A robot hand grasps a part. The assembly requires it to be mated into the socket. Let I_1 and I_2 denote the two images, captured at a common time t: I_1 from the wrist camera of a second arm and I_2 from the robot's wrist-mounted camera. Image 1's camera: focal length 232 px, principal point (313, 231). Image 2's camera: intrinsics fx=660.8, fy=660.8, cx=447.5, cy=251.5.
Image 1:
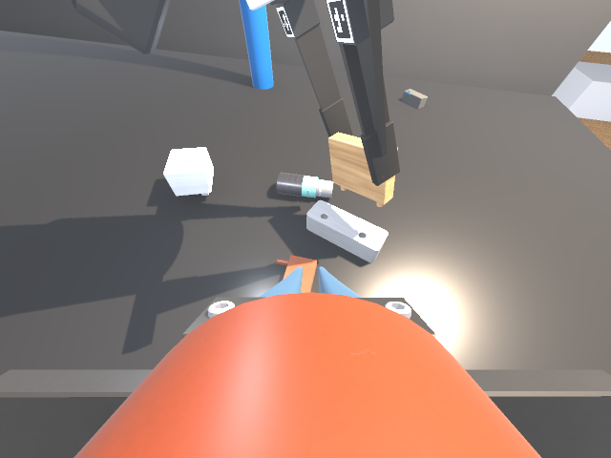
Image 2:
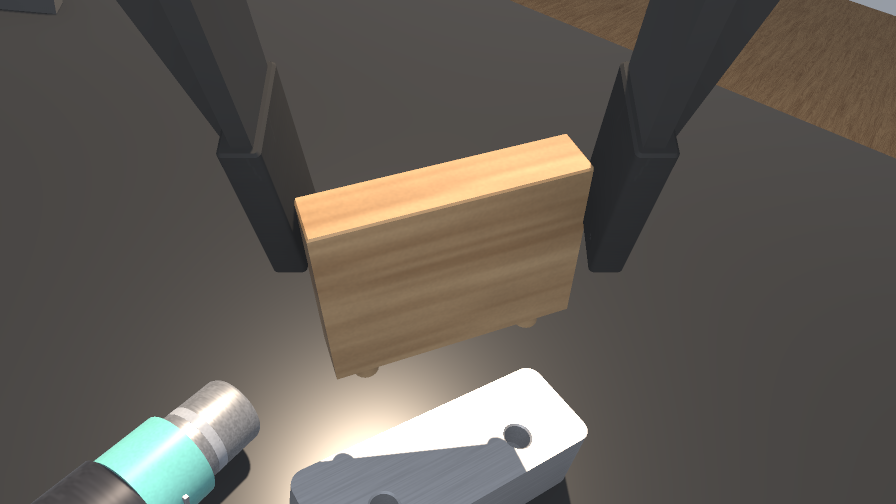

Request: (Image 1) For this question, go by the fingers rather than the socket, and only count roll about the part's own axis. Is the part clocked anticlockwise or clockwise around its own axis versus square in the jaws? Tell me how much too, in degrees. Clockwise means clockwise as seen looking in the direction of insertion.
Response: anticlockwise, 21°
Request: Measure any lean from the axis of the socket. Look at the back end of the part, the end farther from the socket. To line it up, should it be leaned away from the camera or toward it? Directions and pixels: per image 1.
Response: Toward it
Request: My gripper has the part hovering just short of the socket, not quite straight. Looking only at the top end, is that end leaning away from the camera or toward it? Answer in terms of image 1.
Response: Away from the camera.
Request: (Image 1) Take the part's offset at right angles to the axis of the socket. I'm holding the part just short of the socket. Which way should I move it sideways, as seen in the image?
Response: Left.
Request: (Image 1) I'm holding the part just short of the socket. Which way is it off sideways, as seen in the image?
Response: Right.
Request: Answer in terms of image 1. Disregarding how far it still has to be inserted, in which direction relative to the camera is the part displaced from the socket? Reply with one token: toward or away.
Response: away
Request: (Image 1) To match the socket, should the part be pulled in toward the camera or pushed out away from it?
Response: Pulled in
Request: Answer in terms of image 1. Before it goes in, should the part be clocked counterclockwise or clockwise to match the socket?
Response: counterclockwise
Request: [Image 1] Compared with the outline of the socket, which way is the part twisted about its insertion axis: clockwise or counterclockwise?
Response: It's twisted clockwise.
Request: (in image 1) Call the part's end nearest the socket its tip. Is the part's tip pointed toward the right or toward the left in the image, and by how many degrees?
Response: Toward the right, 12°
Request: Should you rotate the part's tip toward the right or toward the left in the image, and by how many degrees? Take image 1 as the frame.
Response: Toward the left, 12°
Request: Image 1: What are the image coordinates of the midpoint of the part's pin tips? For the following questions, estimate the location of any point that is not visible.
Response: (360, 196)
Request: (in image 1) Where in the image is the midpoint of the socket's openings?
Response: (342, 225)
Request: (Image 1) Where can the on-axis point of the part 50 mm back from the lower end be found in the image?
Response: (360, 144)
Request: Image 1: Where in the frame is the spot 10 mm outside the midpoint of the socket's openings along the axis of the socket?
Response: (344, 218)
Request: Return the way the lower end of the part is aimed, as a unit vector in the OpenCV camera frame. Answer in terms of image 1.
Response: [0.15, 0.70, 0.70]
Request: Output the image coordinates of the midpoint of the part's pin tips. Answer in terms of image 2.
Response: (447, 343)
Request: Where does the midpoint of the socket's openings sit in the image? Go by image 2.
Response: (455, 469)
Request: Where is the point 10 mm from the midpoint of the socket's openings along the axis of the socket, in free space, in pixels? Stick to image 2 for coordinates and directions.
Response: (463, 445)
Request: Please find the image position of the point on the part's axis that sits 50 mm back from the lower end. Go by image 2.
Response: (447, 189)
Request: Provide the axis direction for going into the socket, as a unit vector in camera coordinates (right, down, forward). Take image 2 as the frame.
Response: [-0.19, 0.76, 0.62]
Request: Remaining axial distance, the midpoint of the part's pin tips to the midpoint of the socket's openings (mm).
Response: 25.4 mm
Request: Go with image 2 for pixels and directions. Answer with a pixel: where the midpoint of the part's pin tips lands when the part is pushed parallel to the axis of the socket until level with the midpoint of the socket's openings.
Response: (430, 407)
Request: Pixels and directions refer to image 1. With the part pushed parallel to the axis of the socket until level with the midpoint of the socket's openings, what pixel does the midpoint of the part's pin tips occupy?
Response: (355, 215)
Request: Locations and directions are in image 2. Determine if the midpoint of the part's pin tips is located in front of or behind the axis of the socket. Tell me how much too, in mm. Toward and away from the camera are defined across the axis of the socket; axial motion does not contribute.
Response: behind, 15.8 mm
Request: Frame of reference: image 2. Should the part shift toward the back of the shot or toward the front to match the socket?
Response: Toward the front
